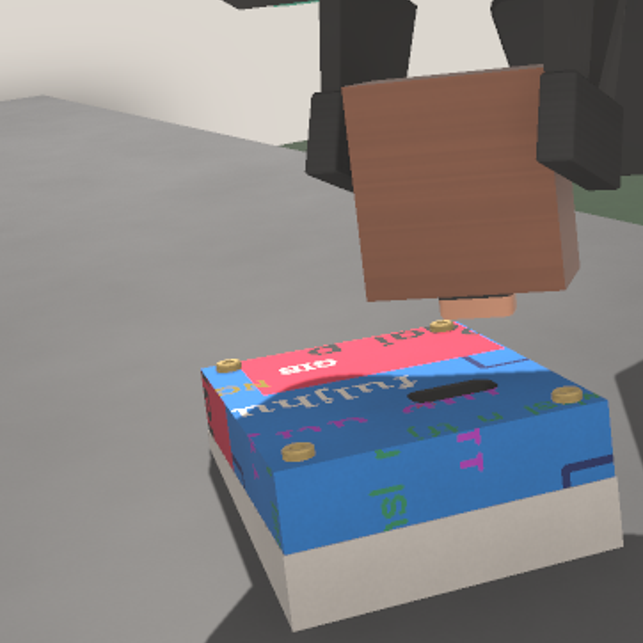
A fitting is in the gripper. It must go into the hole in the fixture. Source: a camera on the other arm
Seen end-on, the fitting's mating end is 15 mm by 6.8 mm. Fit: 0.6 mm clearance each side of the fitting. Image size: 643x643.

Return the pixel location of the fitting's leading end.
[479, 314]
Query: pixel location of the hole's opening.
[452, 390]
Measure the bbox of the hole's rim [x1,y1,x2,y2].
[405, 378, 499, 403]
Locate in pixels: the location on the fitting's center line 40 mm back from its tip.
[457, 114]
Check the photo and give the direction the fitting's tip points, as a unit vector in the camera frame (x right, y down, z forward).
[0.11, 0.98, 0.14]
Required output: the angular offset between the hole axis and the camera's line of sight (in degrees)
74°
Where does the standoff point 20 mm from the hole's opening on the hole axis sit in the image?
[441, 289]
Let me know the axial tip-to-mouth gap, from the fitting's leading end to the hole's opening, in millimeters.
12 mm
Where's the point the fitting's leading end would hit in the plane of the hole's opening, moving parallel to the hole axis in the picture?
[485, 372]
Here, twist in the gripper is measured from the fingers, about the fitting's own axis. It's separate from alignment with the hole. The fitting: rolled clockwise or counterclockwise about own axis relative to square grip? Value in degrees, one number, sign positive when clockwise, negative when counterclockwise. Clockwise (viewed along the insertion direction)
-14
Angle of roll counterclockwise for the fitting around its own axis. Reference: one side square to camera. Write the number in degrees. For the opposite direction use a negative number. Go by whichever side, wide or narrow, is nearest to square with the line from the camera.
-13
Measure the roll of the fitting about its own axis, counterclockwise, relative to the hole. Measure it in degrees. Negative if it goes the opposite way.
-33
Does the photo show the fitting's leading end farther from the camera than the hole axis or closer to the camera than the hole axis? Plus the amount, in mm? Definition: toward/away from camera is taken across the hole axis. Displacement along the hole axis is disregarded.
farther, 11 mm
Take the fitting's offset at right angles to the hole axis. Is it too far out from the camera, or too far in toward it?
Too far out from the camera, 11 mm.
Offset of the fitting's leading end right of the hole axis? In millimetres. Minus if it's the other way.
7
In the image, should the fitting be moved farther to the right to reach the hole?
No
